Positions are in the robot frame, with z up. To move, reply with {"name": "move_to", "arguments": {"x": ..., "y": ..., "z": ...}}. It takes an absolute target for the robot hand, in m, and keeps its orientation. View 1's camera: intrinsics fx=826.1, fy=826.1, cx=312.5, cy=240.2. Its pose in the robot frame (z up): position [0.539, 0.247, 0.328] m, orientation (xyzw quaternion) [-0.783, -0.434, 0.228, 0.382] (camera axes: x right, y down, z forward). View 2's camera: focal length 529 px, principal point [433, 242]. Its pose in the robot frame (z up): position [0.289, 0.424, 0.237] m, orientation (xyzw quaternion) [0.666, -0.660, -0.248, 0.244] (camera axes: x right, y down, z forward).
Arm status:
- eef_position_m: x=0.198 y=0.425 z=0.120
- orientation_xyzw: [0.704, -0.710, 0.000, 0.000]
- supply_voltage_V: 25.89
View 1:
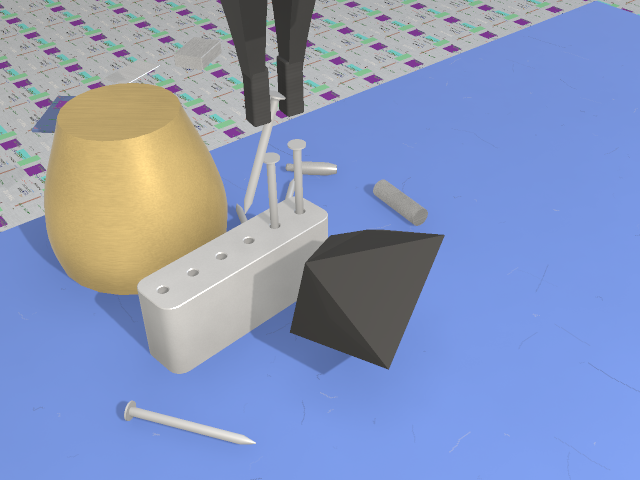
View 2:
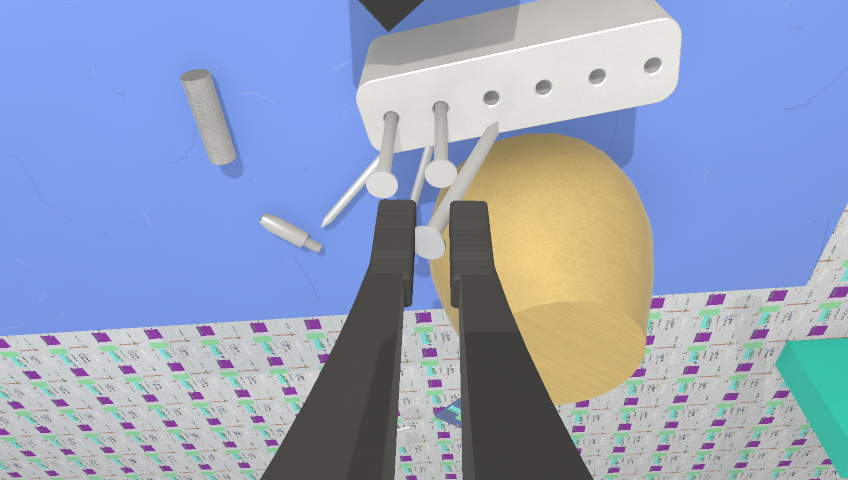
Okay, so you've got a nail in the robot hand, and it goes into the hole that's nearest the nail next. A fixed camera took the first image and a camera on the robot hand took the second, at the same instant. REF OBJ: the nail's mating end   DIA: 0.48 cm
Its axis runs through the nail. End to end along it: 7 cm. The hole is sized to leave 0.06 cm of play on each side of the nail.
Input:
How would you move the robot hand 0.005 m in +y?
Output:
{"name": "move_to", "arguments": {"x": 0.198, "y": 0.430, "z": 0.120}}
